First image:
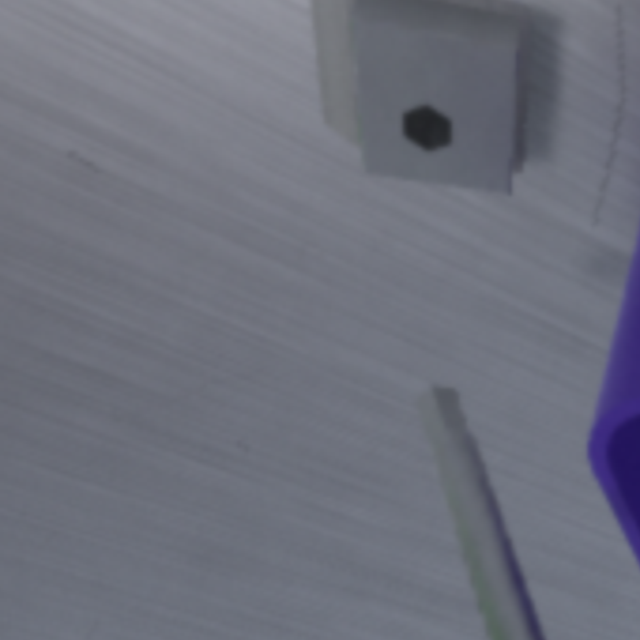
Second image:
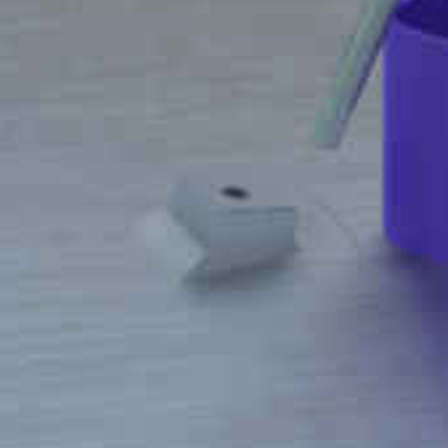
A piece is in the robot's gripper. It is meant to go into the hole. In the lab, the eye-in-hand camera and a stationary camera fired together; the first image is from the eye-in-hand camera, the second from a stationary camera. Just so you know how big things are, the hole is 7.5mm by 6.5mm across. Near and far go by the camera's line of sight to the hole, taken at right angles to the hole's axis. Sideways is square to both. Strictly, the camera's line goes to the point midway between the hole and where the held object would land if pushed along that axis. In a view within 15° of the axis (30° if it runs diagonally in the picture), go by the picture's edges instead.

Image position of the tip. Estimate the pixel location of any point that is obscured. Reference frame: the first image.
(437, 400)

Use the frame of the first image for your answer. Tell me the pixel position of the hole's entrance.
(427, 128)

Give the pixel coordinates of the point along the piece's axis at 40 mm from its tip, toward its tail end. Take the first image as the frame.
(505, 604)

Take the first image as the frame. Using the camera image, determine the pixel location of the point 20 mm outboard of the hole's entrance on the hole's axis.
(418, 207)

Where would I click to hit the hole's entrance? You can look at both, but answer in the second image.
(236, 193)

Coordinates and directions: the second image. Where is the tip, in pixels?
(321, 145)

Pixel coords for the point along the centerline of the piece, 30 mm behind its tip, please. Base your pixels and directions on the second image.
(375, 18)

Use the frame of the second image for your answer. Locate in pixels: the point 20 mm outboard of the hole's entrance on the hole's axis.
(250, 111)

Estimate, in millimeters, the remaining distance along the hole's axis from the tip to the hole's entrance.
24.6 mm

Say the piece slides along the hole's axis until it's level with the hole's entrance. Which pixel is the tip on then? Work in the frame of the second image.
(302, 250)

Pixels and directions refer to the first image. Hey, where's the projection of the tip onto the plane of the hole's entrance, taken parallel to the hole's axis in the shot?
(445, 298)

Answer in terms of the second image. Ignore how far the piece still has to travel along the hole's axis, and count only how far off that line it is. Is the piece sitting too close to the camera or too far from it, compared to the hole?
Too close

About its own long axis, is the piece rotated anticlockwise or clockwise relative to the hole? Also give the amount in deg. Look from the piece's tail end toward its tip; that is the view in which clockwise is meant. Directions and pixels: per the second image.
anticlockwise, 16°

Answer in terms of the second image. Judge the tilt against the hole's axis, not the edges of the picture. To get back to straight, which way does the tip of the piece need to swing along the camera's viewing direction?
Away from the camera

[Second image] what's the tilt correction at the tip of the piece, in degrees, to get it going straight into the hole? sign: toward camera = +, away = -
-8°

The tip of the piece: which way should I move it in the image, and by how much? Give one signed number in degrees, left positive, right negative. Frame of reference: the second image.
-13°
